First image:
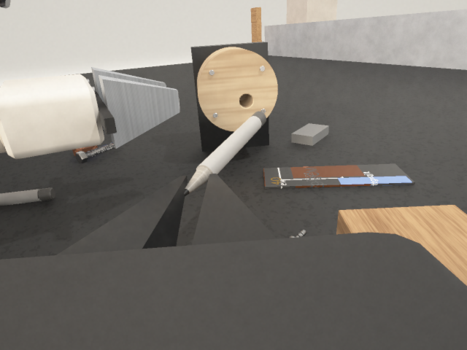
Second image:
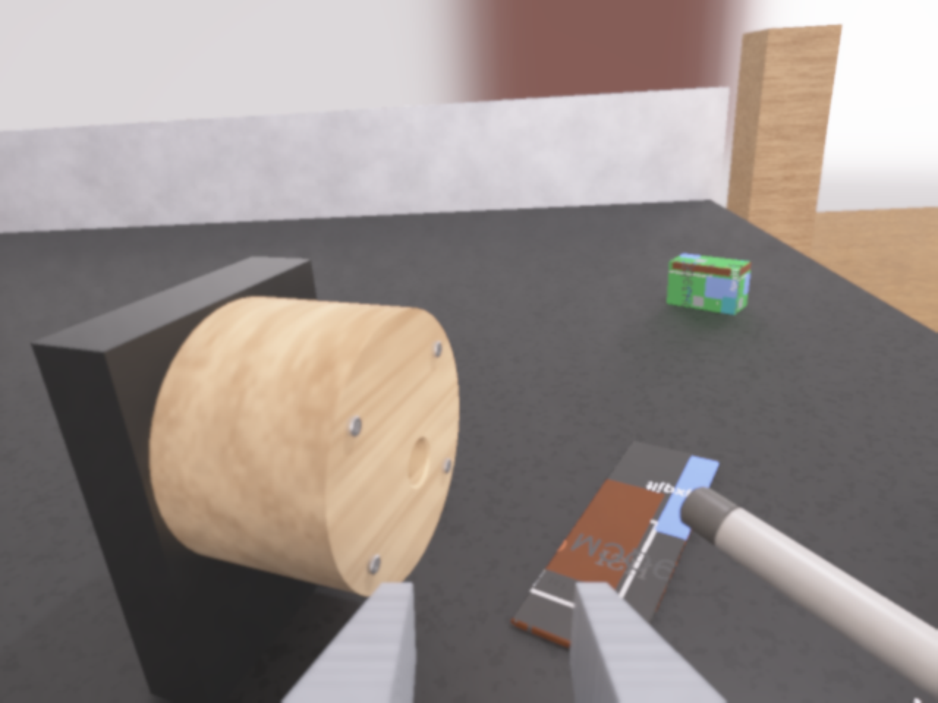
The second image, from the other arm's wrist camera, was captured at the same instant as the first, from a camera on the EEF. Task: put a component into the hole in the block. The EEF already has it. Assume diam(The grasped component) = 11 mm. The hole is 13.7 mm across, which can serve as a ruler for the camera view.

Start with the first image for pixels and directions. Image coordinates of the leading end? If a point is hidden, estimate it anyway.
(260, 117)
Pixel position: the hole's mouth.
(246, 101)
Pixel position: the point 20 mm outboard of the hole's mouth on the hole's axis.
(249, 105)
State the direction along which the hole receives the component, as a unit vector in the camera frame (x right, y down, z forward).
[-0.12, -0.41, 0.90]
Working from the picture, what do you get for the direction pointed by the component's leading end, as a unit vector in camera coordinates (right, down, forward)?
[0.43, -0.50, 0.75]
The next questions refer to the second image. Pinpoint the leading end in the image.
(690, 502)
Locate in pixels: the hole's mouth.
(419, 462)
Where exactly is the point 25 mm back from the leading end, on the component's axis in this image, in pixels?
(784, 564)
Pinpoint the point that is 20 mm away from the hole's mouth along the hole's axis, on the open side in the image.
(483, 472)
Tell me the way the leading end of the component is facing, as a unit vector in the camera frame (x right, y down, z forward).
[-0.59, -0.38, 0.71]
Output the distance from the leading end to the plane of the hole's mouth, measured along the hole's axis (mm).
75.8
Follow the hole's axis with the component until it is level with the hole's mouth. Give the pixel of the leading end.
(417, 458)
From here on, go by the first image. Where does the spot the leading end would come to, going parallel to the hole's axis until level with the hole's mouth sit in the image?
(244, 99)
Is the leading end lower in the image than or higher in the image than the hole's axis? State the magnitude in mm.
2.0 mm higher
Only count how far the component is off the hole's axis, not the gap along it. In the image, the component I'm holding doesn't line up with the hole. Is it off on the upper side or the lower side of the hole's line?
upper
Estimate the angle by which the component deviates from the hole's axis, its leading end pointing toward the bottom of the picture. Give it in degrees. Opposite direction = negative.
-9
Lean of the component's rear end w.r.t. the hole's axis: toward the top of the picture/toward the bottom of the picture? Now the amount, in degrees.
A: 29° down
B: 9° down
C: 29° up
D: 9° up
B
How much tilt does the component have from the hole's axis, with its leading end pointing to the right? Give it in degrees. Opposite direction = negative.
32
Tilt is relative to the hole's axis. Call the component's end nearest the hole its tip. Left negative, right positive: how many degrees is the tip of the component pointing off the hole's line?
32°
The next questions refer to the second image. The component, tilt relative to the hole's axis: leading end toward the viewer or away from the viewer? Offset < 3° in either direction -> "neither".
away
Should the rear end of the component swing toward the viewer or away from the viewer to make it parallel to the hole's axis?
away
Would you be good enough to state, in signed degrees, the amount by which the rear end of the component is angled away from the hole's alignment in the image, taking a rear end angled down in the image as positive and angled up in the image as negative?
+24°
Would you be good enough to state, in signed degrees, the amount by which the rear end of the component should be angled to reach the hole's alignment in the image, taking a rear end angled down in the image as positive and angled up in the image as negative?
-24°
